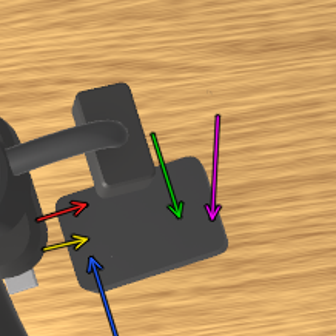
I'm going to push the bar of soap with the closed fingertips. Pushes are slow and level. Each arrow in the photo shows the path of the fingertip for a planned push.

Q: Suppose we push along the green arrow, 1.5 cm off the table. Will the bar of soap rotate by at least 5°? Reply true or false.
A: true
